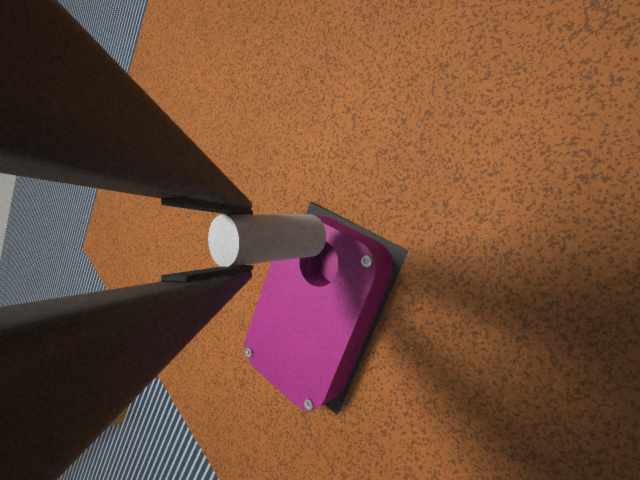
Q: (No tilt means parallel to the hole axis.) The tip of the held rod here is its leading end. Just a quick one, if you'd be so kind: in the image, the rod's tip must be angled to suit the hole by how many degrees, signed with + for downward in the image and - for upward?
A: +3°
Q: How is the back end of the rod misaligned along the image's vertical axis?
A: Tilted down
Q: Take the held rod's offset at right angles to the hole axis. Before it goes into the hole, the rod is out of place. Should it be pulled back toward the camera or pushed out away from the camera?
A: Pushed out
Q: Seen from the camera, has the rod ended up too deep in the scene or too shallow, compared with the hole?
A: Too shallow
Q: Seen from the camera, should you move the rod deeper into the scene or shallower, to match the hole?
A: Deeper
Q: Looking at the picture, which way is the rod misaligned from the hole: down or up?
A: Up
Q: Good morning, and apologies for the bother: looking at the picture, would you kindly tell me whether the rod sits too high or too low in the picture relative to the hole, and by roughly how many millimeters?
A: Too high, by 11 mm
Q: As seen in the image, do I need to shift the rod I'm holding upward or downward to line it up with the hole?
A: downward
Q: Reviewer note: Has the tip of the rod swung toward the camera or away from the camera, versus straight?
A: The tip has swung 6° toward the camera.
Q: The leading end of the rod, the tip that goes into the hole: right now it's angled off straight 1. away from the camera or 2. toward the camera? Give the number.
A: 2
